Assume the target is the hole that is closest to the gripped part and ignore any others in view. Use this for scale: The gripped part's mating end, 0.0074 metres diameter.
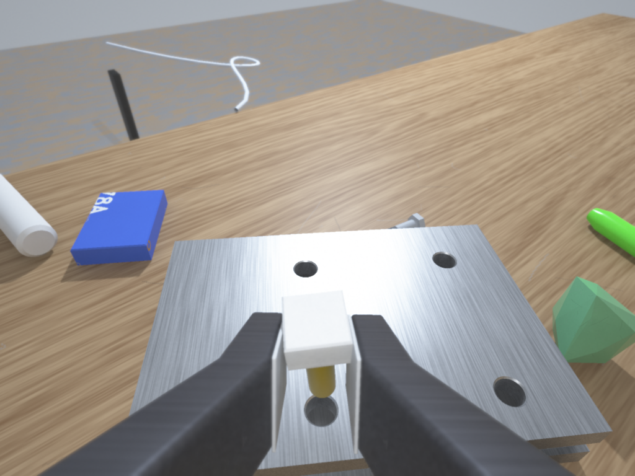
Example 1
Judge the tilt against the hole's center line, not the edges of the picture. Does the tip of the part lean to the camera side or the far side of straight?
It leans to the far side, by 4°.
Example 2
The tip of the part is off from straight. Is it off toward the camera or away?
away
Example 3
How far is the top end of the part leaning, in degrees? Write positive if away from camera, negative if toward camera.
-4°
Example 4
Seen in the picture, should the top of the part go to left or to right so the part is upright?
right
